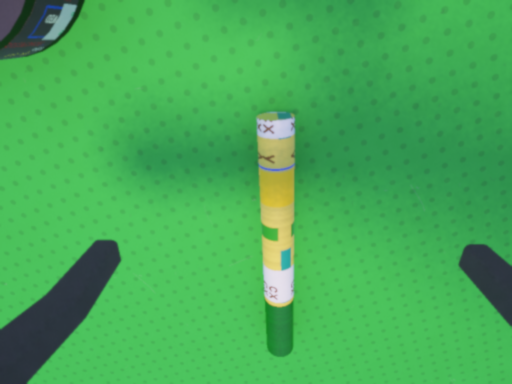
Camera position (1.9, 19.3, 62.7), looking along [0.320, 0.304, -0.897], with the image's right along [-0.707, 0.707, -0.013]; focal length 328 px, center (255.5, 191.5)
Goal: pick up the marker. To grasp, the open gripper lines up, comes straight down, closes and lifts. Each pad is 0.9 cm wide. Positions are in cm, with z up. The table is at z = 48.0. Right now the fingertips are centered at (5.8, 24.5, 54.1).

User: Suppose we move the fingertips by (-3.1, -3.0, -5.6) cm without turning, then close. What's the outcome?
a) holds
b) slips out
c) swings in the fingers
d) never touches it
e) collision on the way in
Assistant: d
